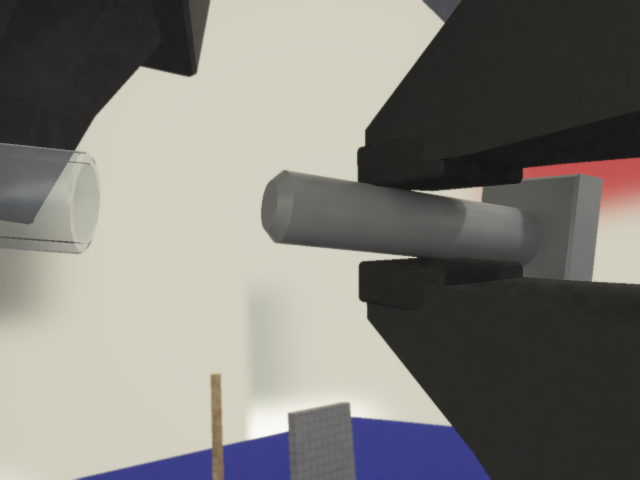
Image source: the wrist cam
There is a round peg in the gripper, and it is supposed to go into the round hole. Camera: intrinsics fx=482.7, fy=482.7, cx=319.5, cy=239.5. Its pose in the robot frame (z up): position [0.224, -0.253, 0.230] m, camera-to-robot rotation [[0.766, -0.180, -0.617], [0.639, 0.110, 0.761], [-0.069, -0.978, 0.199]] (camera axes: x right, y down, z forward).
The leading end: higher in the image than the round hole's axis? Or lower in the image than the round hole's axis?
higher
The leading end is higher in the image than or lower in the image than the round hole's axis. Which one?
higher
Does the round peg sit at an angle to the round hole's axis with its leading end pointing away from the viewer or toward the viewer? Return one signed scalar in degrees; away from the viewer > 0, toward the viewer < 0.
-13
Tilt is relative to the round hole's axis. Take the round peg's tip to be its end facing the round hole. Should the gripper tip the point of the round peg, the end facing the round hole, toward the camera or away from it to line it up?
Away from it
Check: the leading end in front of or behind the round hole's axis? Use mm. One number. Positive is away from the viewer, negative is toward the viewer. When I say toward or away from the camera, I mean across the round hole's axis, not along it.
-0.2
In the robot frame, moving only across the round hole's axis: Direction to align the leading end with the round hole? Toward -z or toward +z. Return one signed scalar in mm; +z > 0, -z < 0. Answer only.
-2.0
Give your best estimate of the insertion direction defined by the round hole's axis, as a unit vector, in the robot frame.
[-0.62, -0.77, 0.11]
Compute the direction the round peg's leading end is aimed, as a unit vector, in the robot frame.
[-0.43, -0.90, 0.07]
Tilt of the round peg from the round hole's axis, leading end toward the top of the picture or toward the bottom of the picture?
up
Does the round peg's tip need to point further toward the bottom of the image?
Yes
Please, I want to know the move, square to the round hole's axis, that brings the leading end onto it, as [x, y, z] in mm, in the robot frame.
[-0.7, 0.3, -2.0]
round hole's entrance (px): [86, 203]
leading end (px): [268, 205]
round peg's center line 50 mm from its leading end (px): [520, 238]
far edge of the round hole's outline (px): [97, 204]
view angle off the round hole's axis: 74°
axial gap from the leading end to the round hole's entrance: 25.1 mm
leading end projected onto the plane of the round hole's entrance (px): [87, 188]
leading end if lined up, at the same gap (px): [267, 219]
